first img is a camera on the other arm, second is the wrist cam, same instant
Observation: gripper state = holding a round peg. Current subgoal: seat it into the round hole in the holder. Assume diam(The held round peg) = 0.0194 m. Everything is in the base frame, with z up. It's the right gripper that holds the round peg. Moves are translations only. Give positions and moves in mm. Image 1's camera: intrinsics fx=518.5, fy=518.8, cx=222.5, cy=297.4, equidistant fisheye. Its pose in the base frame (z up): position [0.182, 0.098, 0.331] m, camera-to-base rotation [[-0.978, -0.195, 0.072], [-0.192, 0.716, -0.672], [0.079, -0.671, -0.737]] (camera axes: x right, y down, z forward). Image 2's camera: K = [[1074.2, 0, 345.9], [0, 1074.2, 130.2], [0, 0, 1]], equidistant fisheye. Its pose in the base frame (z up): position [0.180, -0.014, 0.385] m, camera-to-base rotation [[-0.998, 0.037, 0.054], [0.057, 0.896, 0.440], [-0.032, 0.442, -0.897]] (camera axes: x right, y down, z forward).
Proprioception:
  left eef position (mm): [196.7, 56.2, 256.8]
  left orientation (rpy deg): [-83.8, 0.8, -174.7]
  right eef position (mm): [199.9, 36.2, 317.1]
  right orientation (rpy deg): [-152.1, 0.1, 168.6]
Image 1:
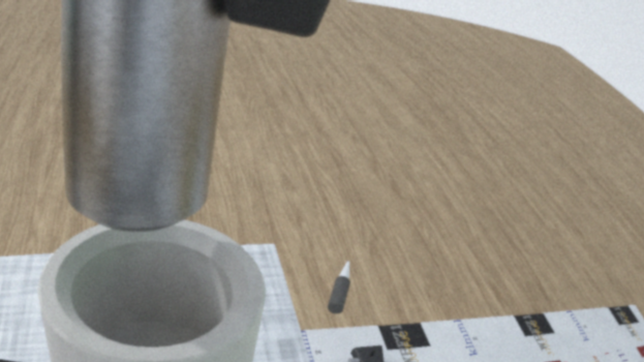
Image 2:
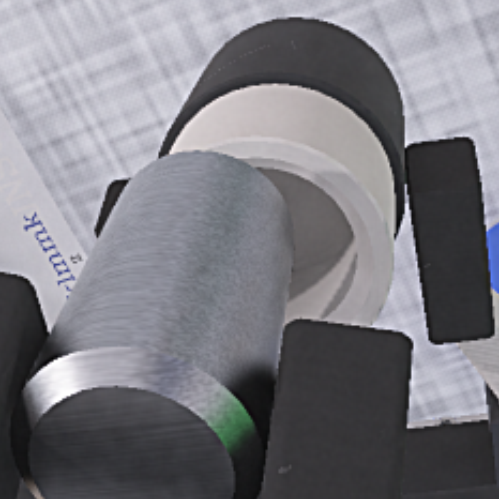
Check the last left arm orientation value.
[-83.8, 0.8, -174.7]

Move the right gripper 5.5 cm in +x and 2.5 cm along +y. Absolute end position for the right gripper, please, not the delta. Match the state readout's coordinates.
[254.9, 61.2, 317.1]
